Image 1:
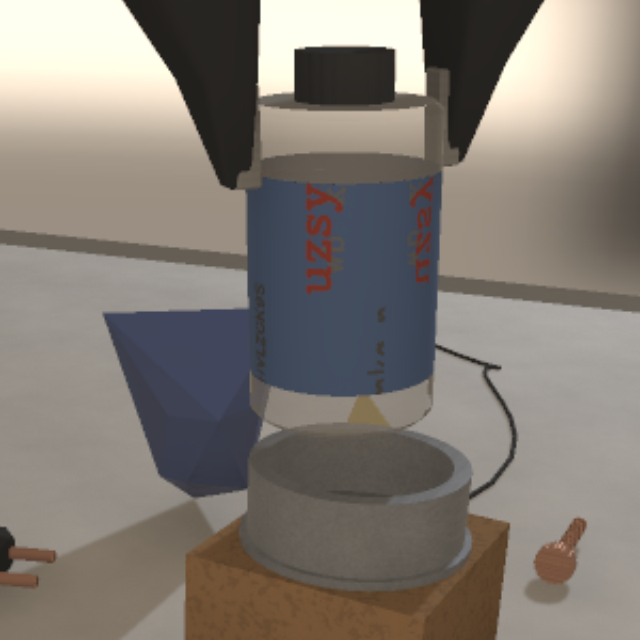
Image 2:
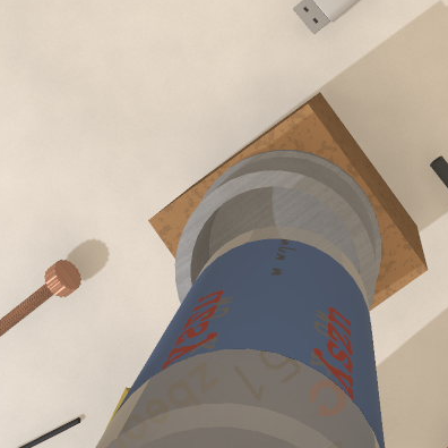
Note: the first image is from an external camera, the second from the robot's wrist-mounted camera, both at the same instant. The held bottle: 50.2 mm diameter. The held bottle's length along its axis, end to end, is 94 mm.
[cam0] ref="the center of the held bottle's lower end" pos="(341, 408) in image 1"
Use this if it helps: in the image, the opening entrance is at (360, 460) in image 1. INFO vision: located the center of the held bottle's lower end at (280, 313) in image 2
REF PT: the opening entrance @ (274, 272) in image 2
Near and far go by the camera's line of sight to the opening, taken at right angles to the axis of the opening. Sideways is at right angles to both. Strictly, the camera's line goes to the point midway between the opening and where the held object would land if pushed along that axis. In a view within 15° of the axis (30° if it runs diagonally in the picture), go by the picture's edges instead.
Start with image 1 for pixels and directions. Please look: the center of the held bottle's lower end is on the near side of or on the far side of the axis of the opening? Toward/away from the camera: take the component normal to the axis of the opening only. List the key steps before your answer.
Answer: Image 1: leading end at (341, 408), opening at (360, 460)
Image 2: leading end at (280, 313), opening at (274, 272)
Let g be the gap along the axis, d the offset away from image 1's camera, and s the offset to the right in image 1
s ≈ -6.3 mm
In image 1 it looks 14.1 mm out along the axis: 0.93 g + 0.36 d = 14.1
In image 2 it looks 9.1 mm out along the axis: 0.4 g + 0.91 d - 0.12 s = 9.1
Solving: g = 14.0 mm, d = 3.0 mm
Answer: far side
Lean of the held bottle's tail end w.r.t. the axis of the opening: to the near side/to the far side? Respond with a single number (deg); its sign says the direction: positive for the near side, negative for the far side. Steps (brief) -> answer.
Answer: If it were straight, the held bottle would be seen about 71° from end-on
It's seen about 70° from end-on
Its tail end leans 71 - 70 = 1° to the near side, so its leading end points to the far side
Answer: 1
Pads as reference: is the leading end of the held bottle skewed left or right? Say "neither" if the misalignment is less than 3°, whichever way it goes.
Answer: neither
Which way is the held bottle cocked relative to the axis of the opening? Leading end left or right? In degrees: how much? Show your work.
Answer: Leading end at (341, 408)
50 mm back along its center line: (343, 227)
If it were straight, that would be at (352, 226)
The difference has a component of 9.5 px left
At about 3.83 px/mm, that's 9.5 / 3.83 = 2.5 mm
Its tail end leans asin(2.5 / 50) = 3° that way, so its leading end points right
Answer: right, 3°
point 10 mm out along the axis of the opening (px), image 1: (362, 426)
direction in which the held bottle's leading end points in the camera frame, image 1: [0.00, 0.92, 0.40]
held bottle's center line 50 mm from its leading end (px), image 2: (253, 435)
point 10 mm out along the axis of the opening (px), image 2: (268, 286)
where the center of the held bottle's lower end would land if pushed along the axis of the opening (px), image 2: (287, 291)
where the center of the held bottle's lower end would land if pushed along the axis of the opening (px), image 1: (338, 454)
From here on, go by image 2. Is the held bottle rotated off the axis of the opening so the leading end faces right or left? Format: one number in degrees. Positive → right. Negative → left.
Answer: -3
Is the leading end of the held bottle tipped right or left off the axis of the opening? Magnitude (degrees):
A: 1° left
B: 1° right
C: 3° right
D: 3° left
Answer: D
